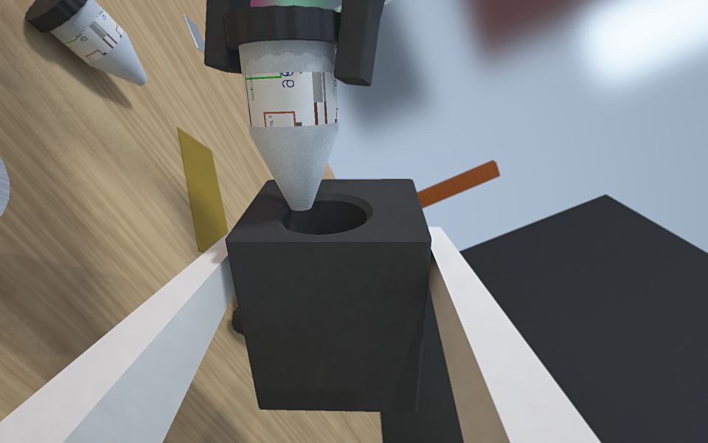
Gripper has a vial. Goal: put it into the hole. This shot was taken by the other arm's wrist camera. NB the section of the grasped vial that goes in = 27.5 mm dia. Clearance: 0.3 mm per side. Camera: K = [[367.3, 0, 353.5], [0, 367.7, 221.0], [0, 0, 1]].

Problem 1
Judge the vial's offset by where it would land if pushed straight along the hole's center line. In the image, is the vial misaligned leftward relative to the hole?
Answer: Yes
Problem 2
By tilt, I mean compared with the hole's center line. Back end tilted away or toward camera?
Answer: away
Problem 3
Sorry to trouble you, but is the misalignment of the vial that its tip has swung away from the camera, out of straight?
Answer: No
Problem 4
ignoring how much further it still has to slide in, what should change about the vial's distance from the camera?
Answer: make it closer
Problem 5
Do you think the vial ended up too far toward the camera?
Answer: No
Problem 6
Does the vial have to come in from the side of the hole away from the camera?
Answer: Yes
